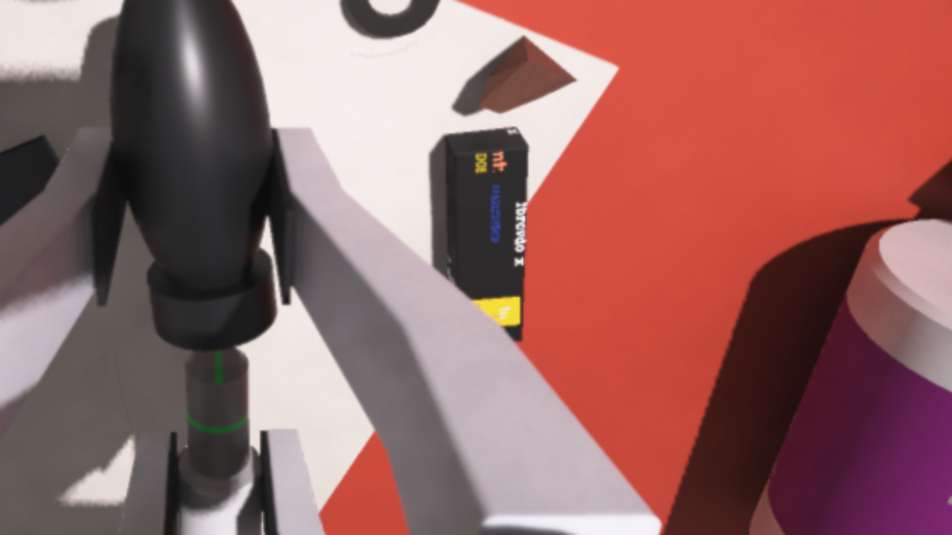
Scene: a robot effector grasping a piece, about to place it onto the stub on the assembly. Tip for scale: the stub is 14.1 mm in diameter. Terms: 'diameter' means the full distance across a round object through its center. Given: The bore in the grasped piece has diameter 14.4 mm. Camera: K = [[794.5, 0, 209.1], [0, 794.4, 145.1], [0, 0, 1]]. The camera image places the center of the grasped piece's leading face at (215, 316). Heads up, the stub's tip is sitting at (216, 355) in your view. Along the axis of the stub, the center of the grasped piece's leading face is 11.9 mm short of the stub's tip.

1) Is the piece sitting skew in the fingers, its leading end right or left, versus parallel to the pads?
right
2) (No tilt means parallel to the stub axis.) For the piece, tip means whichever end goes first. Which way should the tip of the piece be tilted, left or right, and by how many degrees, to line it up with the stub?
Left, 5.3 degrees
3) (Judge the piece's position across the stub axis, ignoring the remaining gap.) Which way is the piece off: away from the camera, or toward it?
toward
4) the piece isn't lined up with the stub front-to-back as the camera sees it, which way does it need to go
back, away from the camera
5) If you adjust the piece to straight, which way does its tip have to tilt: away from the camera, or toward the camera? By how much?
Away from the camera, 2.6 degrees
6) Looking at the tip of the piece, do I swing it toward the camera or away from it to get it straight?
Away
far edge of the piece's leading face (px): (215, 285)
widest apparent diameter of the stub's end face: 46 px
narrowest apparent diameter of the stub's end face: 28 px
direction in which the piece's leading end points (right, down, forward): [0.11, 0.94, 0.32]
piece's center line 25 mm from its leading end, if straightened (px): (213, 208)
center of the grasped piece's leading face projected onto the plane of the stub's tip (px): (216, 363)
